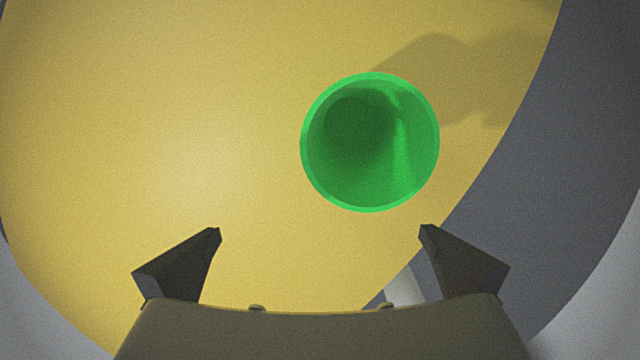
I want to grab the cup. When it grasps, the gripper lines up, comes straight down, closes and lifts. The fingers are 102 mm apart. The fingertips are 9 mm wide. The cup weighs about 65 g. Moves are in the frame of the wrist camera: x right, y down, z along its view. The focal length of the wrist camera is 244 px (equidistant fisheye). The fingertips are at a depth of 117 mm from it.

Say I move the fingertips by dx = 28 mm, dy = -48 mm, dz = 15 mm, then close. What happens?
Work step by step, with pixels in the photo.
Open fingertips: (279, 142) and (450, 143)
Their height above the table: 83 mm
Way in: clear.
The fingers overlap it by 13 mm from their tips.
Width at the pads: 74 mm
Once gripped, the pads press on it head-on.
Weight: about 65 g
Center of mass: (358, 130), 3 mm horizontally from the middle of where it's gripped
The pads can hold that.
Answer: It's held firmly, and lifts cleanly.

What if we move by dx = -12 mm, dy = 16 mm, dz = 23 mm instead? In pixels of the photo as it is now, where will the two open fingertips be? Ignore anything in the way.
(219, 249) and (384, 249)

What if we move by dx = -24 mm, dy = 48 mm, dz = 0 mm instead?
(192, 308) and (368, 316)
